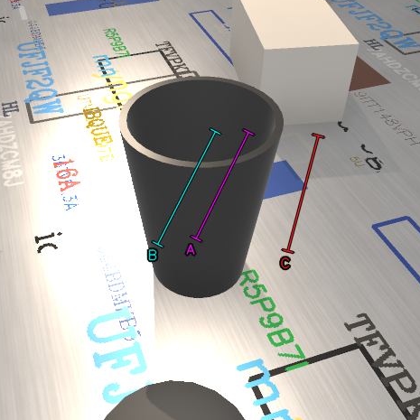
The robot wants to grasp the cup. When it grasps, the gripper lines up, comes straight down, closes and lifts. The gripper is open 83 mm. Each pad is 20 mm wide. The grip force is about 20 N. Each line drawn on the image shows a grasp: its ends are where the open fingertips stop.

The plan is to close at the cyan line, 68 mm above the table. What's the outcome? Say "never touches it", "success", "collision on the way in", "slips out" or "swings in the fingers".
collision on the way in
